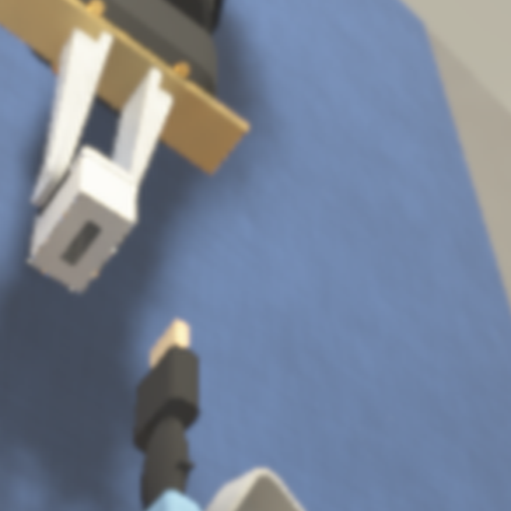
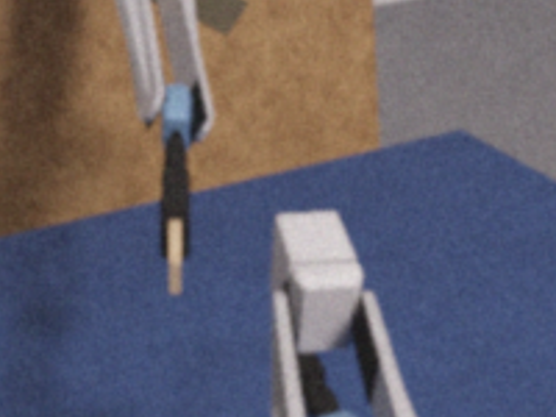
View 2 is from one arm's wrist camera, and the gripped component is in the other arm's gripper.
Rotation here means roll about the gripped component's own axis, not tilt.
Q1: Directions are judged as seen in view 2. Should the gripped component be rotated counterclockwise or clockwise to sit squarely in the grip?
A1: clockwise
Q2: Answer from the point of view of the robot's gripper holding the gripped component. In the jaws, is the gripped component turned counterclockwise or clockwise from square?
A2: clockwise
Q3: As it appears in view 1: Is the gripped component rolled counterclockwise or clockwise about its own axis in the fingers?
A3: clockwise
